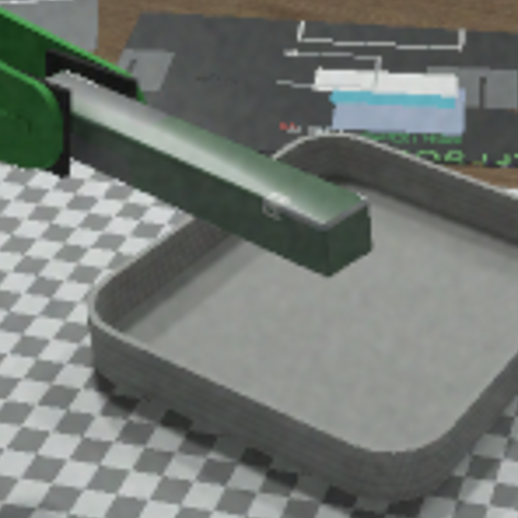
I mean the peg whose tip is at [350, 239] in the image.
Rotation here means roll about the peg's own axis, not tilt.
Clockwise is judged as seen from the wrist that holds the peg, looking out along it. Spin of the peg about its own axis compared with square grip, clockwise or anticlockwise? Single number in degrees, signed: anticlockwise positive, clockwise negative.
-15

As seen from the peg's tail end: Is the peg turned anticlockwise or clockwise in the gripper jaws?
Clockwise
